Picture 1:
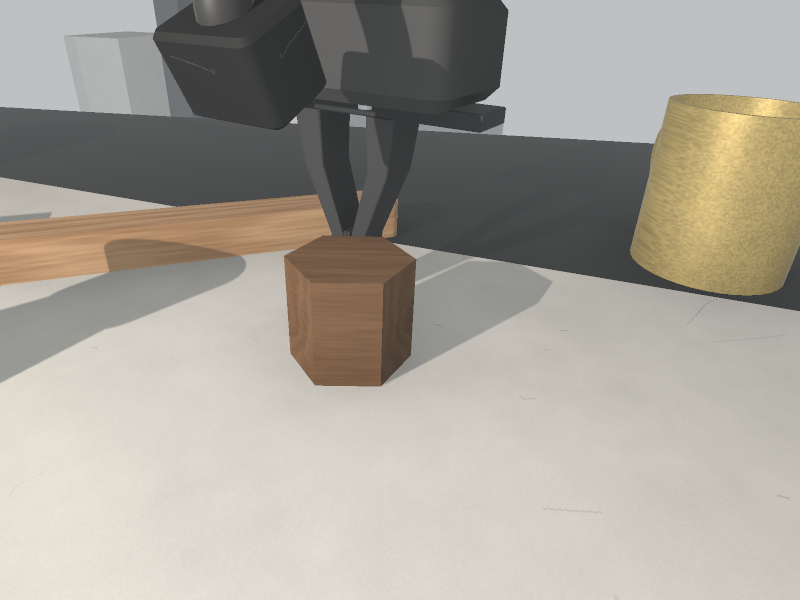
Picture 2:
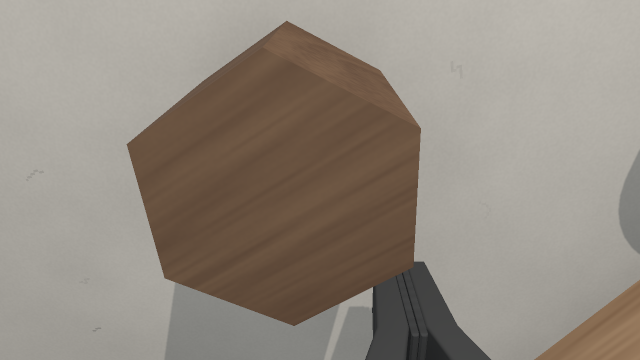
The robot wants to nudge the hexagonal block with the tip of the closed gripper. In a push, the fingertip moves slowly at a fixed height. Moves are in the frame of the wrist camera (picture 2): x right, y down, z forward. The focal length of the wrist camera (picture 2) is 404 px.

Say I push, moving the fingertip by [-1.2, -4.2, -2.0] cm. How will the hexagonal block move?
It slides, and turns counterclockwise by about 35° (seen from above).

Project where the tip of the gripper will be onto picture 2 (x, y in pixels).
[357, 112]

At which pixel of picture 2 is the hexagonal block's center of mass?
[290, 157]

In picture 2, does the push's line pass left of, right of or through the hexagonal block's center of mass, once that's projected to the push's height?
Right of it

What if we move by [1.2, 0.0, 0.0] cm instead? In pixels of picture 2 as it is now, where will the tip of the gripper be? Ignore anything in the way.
[442, 287]

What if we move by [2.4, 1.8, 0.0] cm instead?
[491, 357]
